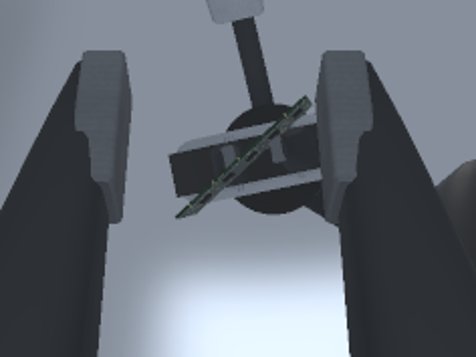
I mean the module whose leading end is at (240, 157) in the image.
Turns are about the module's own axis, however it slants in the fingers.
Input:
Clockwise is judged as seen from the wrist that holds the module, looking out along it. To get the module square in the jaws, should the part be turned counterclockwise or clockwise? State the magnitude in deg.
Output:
counterclockwise, 31°
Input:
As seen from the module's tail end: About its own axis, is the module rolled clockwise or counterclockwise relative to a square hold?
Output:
clockwise
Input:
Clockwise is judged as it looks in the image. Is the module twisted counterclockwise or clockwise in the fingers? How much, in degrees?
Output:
counterclockwise, 31°
